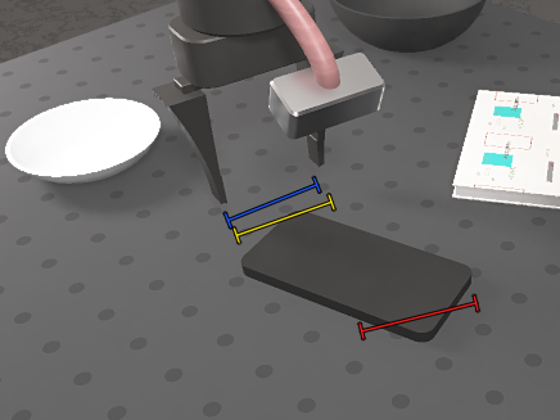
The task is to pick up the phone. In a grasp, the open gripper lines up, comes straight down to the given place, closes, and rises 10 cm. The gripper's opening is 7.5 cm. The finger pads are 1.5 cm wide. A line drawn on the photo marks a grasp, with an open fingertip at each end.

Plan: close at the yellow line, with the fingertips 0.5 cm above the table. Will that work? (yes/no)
no
